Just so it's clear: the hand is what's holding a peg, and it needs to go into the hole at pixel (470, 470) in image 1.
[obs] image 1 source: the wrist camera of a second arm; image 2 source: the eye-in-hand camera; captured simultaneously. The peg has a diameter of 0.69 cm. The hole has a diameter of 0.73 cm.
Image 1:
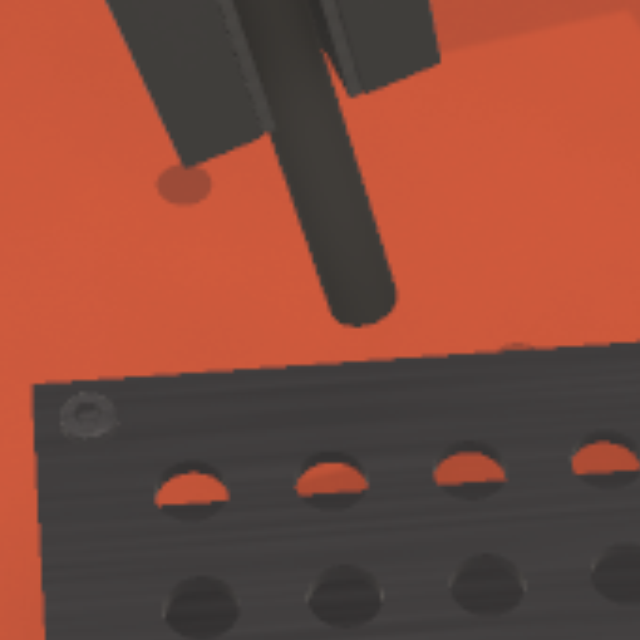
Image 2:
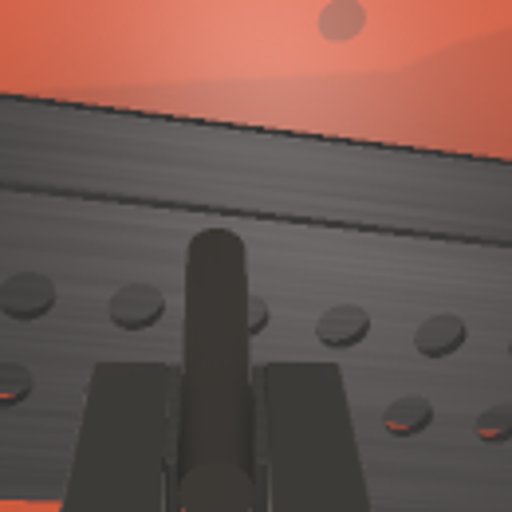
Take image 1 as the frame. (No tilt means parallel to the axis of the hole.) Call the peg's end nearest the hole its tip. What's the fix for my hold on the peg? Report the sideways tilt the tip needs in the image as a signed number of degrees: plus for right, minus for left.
-13°
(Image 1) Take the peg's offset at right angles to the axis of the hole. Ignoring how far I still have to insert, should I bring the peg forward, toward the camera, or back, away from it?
I should bring it forward.
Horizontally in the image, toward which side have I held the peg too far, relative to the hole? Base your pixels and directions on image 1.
The left.
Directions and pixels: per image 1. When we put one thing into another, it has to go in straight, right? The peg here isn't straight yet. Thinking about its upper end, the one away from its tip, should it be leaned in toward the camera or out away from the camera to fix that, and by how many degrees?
In toward the camera, 4 degrees.
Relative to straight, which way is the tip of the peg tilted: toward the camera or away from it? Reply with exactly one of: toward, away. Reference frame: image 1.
toward
